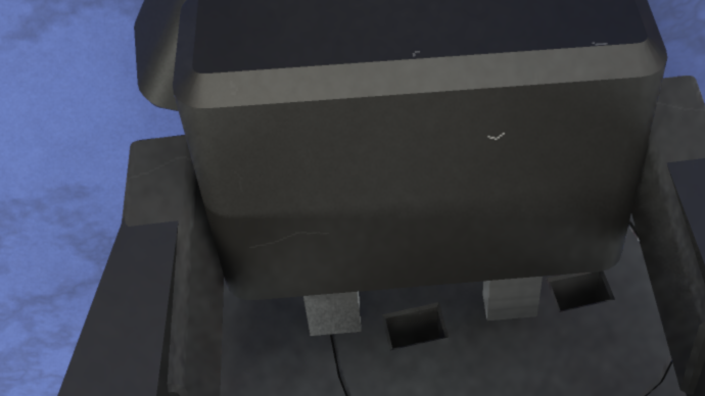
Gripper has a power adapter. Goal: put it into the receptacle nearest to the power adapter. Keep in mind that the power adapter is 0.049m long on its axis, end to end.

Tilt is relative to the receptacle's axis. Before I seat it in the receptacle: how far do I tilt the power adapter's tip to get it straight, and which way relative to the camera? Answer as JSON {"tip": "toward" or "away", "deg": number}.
{"tip": "away", "deg": 2}

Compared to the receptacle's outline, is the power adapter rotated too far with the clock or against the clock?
with

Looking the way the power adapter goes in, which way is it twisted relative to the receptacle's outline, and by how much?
Clockwise, 8°

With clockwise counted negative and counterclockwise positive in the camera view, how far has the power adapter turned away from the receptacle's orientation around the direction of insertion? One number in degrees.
-8°

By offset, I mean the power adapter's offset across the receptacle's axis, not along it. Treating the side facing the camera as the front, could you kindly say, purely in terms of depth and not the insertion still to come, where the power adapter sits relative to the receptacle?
In front of it

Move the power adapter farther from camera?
Yes

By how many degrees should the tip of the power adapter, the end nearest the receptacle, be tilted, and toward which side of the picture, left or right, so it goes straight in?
2° to the right

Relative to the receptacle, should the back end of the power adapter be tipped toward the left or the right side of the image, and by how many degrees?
Toward the left side, 2 degrees

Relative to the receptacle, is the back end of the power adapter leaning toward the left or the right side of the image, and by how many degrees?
Toward the right side, 2 degrees

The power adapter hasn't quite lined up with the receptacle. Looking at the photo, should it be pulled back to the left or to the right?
It should be pulled back to the right.

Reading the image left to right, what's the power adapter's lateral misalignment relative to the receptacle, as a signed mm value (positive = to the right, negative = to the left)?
-10 mm

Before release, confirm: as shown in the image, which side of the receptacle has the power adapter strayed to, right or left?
Left
